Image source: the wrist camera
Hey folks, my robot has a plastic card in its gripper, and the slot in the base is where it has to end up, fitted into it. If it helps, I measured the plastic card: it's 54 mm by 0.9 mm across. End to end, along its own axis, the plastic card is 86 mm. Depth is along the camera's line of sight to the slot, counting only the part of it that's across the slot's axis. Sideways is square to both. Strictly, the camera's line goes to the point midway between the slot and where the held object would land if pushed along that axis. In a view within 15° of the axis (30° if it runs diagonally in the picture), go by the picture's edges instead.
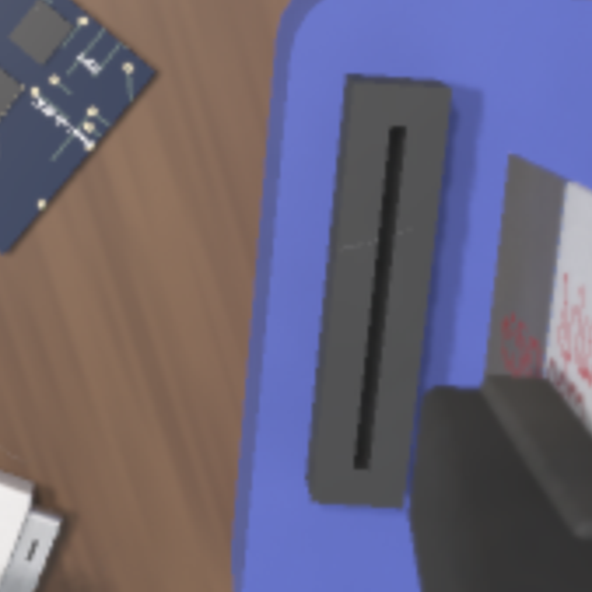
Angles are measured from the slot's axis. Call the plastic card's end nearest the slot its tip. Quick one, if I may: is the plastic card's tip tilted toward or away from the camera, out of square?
Away

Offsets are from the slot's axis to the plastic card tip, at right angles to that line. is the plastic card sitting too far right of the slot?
yes
